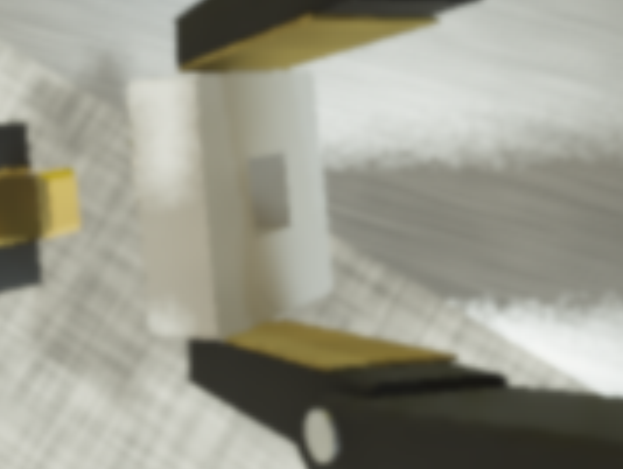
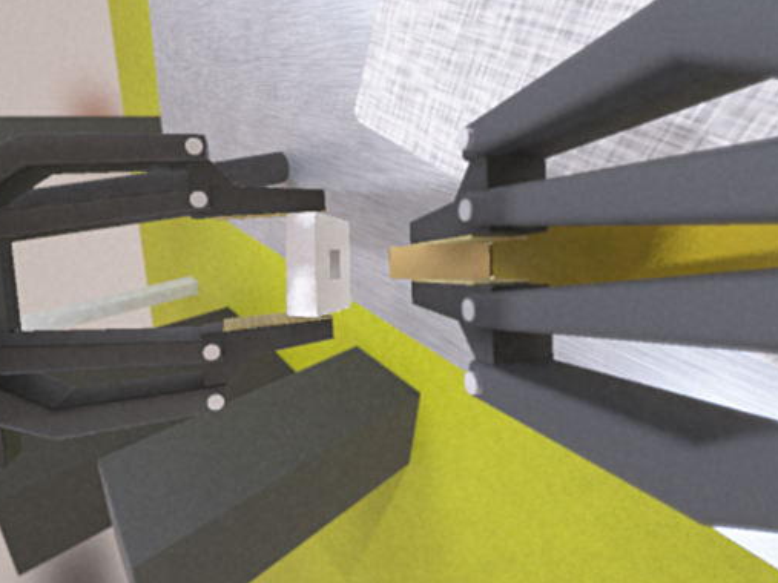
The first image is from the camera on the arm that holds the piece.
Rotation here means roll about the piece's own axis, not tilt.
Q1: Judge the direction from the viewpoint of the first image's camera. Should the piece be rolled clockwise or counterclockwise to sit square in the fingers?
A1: clockwise
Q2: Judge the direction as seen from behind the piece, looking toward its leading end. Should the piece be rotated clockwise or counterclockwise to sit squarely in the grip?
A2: clockwise
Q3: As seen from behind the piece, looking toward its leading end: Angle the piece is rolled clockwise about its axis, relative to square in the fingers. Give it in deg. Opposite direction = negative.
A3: -6
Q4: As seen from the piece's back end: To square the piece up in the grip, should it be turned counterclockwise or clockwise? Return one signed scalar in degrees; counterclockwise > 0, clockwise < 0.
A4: -6
